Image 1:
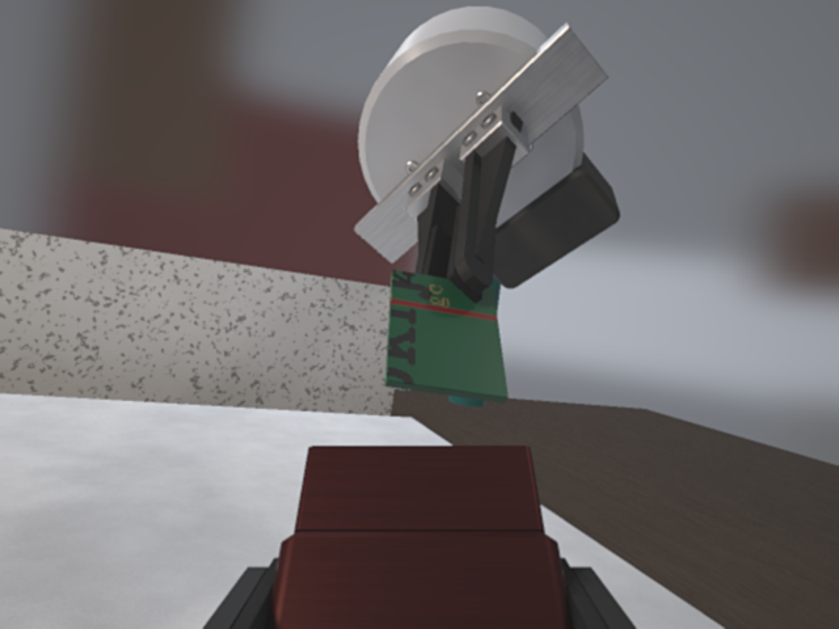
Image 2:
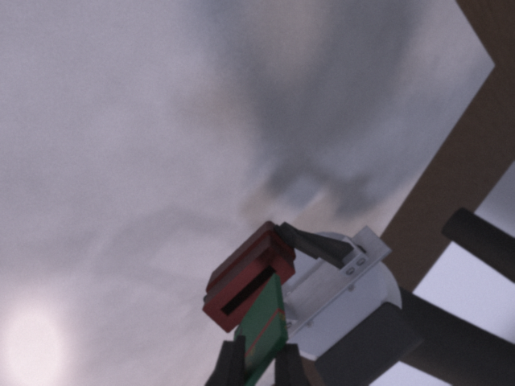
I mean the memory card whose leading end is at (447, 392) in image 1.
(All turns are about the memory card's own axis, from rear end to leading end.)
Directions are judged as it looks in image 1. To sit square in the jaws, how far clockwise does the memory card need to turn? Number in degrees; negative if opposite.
31
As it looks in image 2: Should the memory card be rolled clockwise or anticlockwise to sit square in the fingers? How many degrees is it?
Anticlockwise, 31°
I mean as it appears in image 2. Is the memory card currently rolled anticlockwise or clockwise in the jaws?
Clockwise
